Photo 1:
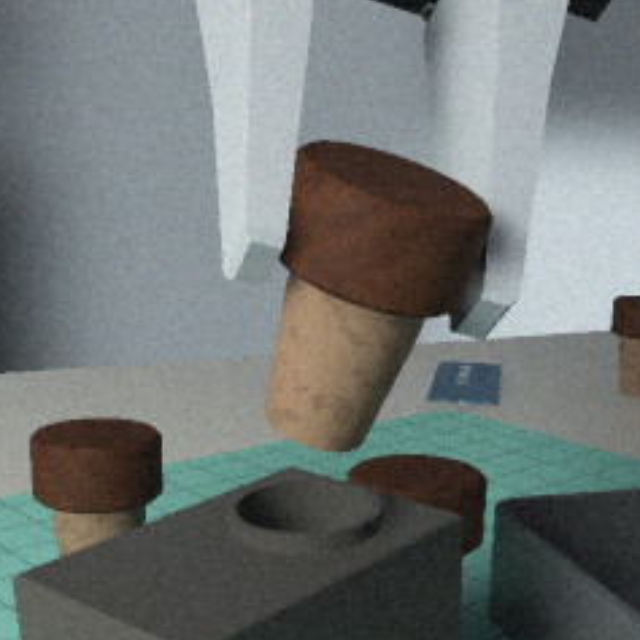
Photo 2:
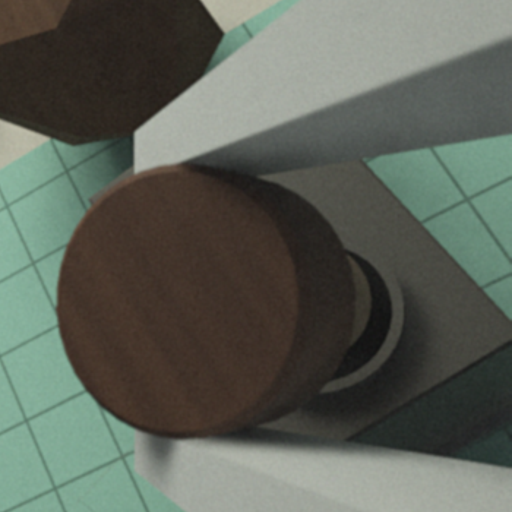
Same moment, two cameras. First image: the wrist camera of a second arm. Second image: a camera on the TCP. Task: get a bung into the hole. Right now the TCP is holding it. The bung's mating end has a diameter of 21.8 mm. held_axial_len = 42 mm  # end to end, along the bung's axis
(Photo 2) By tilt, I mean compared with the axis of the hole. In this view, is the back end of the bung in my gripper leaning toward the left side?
Yes

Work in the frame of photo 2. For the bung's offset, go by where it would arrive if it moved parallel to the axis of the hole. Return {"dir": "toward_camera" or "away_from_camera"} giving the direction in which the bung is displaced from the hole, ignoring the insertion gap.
{"dir": "toward_camera"}

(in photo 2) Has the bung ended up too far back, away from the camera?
No

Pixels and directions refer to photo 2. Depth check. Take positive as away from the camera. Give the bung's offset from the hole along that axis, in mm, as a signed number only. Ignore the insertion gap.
-2.7

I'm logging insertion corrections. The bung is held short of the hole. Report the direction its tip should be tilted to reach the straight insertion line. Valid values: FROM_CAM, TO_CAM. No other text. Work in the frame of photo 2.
TO_CAM
